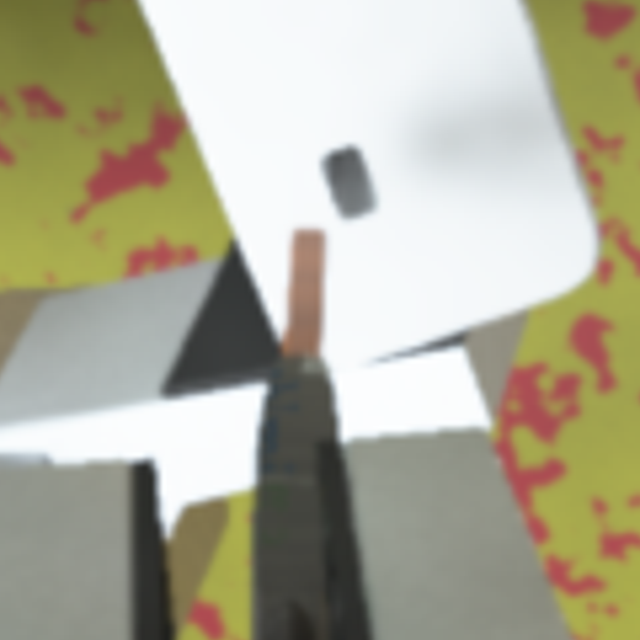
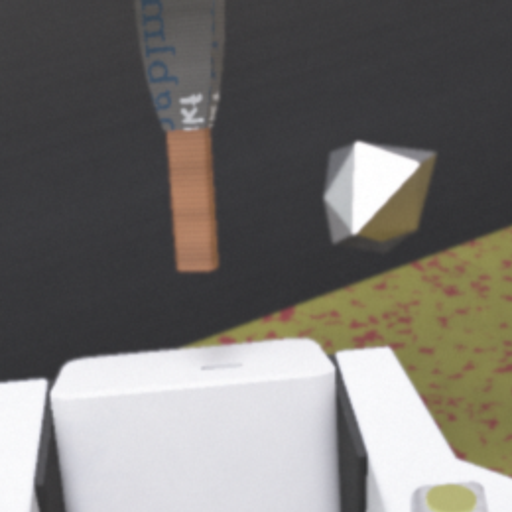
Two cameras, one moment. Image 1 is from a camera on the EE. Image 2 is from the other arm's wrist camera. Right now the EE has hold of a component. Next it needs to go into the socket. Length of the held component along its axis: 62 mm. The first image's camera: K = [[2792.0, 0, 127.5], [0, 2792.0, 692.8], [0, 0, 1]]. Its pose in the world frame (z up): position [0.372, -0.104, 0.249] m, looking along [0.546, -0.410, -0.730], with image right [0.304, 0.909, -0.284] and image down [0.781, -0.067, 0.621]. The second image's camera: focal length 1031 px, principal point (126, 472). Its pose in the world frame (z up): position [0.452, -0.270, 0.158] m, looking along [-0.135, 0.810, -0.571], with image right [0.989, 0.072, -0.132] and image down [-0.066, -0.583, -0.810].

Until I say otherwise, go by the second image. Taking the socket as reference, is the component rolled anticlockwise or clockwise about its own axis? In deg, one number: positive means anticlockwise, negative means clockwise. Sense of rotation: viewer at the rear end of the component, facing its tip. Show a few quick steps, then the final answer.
Across its tip, its midline runs from (179, 268) to (216, 268)
Matched to the socket, that would run from (178, 270) to (217, 266)
So it's rolled about 21° clockwise
So: -21

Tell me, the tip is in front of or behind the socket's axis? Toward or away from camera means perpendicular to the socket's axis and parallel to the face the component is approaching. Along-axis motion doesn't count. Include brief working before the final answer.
The second image: tip at (197, 268), socket at (221, 366)
The first image: tip at (308, 258), socket at (349, 183)
Let g be the gap along the axis, d the offset away from the second image's camera, and s the offset to the right in the second image
s ≈ -1.9 mm
In the second image it looks 11.3 mm out along the axis: 0.98 g + 0.2 d = 11.3
In the first image it looks -3.2 mm across the axis (right is positive): 0.99 d + 0.14 s = -3.2
Solving: g = 12.1 mm, d = -3.0 mm
So: in front

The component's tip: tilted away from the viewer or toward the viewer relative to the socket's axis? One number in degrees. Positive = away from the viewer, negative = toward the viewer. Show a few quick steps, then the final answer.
If it were straight, the component would be seen about 84° from end-on
It's seen about 78° from end-on
Its rear end leans 84 - 78 = 6° toward the viewer, so its tip points away from the viewer
So: 6

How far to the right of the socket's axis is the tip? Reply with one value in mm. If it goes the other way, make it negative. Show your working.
Tip at (197, 268), socket at (221, 366)
Gap along the axis ≈ 12.1 mm
Pushed straight in, it lands at (206, 373)
Its miss has a component of 16.0 px to the left
Scale that way ≈ 8.49 px/mm
Offset = 16.0 / 8.49 = 1.9 mm
So: -1.9

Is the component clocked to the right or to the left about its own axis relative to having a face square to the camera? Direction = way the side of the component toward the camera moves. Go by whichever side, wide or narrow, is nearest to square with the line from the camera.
left

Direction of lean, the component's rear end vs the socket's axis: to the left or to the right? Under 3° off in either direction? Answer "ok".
ok

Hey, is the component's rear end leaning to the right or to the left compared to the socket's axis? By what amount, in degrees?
1° right
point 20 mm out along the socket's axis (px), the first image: (376, 330)
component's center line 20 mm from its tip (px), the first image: (299, 438)
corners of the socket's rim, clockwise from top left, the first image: (314, 156), (358, 140), (383, 209), (341, 225)
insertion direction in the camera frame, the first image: [-0.01, -0.57, 0.82]
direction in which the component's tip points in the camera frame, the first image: [0.08, -0.61, 0.79]
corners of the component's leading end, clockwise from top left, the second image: (175, 270), (182, 266), (219, 266), (212, 270)
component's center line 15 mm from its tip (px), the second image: (188, 130)
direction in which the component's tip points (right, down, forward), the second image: [0.09, 0.92, 0.39]
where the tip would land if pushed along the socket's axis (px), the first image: (295, 172)

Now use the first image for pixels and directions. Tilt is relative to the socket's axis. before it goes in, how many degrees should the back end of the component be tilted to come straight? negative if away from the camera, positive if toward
+2°

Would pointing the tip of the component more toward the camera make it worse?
Yes
